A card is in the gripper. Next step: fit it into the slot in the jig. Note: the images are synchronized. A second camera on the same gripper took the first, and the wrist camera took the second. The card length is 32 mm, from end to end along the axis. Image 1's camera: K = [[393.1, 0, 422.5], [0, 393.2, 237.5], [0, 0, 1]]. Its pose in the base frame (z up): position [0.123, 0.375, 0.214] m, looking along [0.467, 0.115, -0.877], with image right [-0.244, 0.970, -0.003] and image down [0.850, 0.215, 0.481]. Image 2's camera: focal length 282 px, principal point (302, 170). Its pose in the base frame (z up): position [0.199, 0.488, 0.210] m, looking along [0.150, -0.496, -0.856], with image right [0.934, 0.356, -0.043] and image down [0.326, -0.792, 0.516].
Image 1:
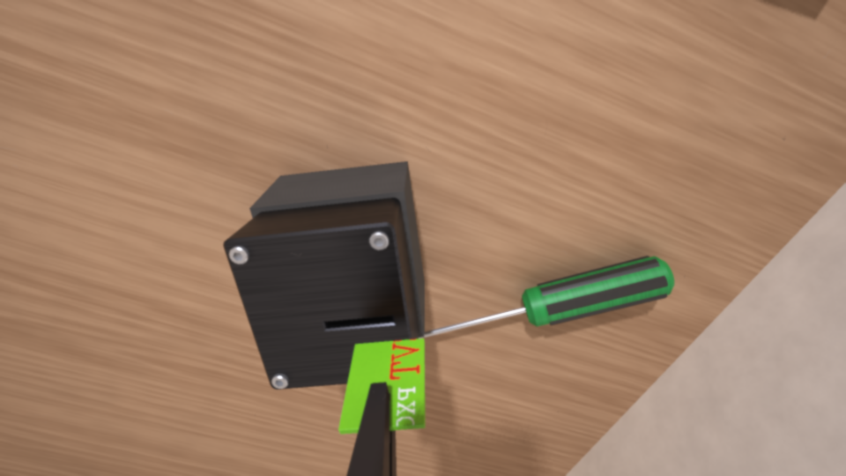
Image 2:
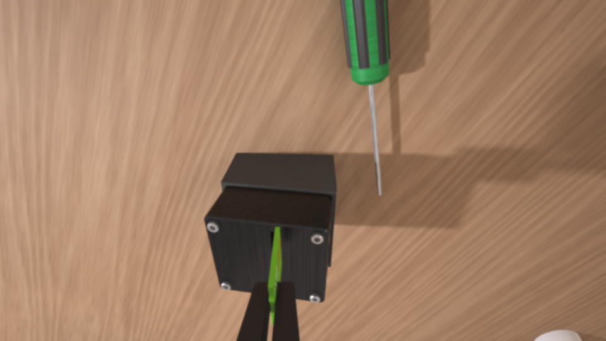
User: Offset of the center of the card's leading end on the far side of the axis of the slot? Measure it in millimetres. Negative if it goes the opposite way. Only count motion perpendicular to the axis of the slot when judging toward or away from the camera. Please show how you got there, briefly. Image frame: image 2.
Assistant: Image 2: leading end at (278, 245), slot at (274, 250)
Image 1: leading end at (389, 343), slot at (358, 323)
Let g be the gap along the axis, d the offset away from image 2's camera, and s the offset to the right in image 2
s ≈ 1.4 mm
In image 2 it looks -2.7 mm out along the axis: 0.75 g + 0.66 d = -2.7
In image 1 it looks 12.2 mm across the axis (right is positive): -0.99 d + 0.15 s = 12.2
Solving: g = 7.1 mm, d = -12.1 mm
=> -12.1

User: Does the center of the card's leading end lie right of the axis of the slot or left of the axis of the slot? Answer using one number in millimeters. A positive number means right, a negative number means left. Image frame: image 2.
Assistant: 1.4

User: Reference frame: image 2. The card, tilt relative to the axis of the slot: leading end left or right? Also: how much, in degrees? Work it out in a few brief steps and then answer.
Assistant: Leading end at (278, 245)
30 mm back along its center line: (273, 302)
If it were straight, that would be at (261, 301)
The difference has a component of 11.2 px right
At about 2.55 px/mm, that's 11.2 / 2.55 = 4.4 mm
Its back end leans asin(4.4 / 30) = 8° that way, so its leading end points left
=> 8° left
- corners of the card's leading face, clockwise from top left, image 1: (355, 343), (424, 337), (424, 342), (356, 348)
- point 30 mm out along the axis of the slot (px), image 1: (341, 383)
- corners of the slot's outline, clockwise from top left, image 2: (270, 232), (275, 232), (278, 266), (272, 265)
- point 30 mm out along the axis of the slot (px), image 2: (257, 301)
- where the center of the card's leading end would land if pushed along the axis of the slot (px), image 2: (281, 235)
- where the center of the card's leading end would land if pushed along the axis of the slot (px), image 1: (391, 330)
